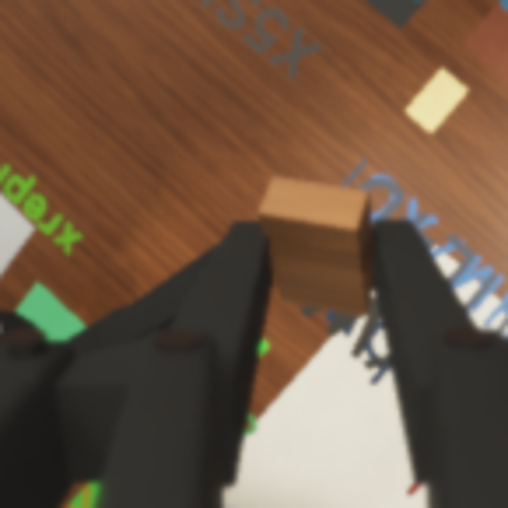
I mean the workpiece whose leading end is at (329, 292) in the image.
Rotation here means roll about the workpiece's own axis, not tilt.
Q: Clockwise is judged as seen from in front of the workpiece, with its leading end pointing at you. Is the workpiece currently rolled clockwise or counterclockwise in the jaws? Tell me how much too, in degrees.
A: counterclockwise, 16.2°

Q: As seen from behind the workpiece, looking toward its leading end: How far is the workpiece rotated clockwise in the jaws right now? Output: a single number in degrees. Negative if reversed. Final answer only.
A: +16.2

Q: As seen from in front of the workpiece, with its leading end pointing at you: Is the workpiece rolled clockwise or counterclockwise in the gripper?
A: counterclockwise

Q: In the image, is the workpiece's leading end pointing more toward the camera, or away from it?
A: away
